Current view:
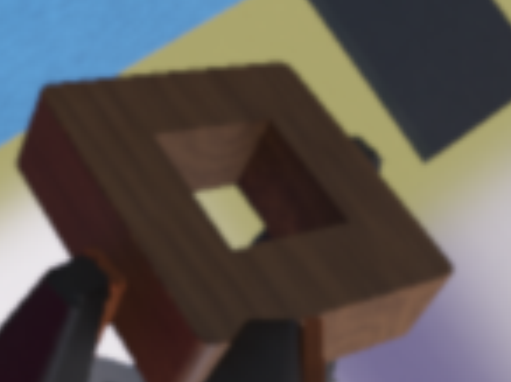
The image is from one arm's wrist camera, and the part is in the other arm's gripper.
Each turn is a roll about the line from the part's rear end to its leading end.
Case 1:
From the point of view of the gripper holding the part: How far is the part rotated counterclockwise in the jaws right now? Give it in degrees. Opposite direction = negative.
12
